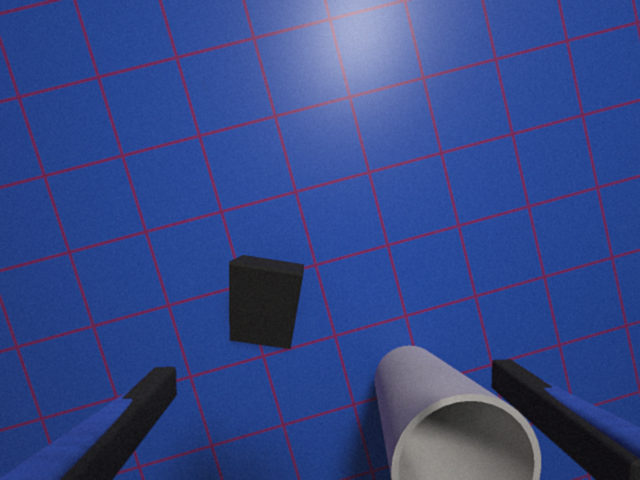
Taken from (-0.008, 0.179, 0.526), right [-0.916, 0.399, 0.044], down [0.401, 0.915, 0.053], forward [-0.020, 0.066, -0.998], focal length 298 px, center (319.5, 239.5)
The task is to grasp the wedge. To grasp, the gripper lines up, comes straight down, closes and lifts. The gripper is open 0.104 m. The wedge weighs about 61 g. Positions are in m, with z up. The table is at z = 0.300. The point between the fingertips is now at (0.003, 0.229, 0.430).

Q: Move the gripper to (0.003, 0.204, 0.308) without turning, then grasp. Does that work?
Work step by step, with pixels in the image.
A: Open fingertips: (234, 261) and (376, 260)
Their height above the table: 0.008 m
Way in: clear.
The fingers overlap it by 0.032 m from their tips.
They only catch its edge, so the first finger pushes it aside.
Answer: No

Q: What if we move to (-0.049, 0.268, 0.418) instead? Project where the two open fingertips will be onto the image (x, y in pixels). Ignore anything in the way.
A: (364, 399) and (629, 392)

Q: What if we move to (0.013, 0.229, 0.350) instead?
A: (219, 315) and (393, 312)
